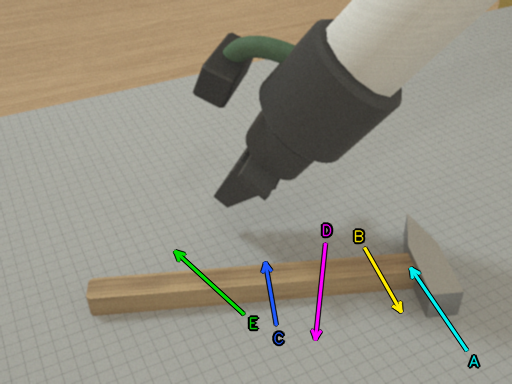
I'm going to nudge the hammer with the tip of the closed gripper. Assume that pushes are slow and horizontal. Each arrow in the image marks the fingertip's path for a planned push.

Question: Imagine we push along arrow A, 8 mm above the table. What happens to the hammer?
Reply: It slides, and turns counterclockwise by about 20° (seen from above).
